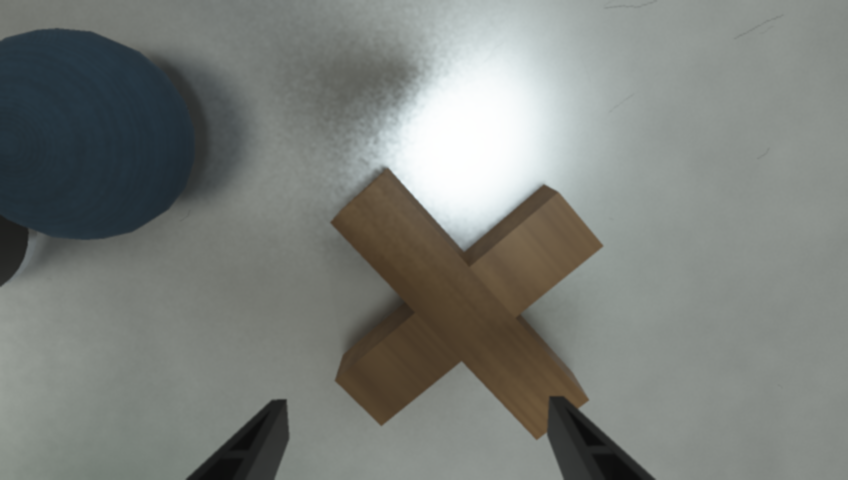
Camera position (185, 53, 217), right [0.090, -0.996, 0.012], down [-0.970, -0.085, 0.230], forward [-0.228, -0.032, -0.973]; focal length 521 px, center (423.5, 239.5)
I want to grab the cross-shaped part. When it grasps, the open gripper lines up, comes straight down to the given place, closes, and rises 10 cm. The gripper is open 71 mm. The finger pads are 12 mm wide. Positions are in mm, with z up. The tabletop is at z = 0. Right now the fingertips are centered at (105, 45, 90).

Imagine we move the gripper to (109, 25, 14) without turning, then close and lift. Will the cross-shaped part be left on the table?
No
